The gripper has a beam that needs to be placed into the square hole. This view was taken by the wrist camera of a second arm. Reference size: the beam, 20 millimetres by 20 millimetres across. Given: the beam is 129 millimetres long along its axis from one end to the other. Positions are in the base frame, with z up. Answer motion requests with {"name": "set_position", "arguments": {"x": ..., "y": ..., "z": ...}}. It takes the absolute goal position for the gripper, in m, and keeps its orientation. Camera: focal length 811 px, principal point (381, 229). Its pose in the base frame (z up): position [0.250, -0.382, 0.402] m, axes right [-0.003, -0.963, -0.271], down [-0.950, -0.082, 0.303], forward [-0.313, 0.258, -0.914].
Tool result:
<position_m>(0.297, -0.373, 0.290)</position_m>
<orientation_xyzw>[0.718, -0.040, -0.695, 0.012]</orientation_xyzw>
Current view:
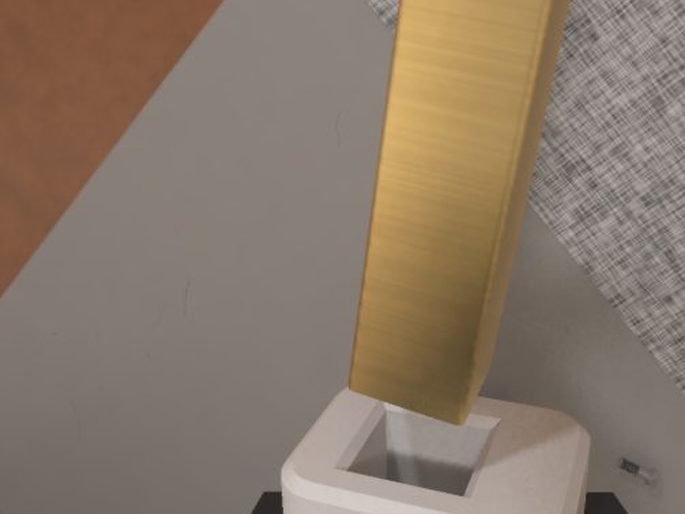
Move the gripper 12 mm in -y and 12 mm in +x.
{"name": "set_position", "arguments": {"x": 0.309, "y": -0.385, "z": 0.290}}
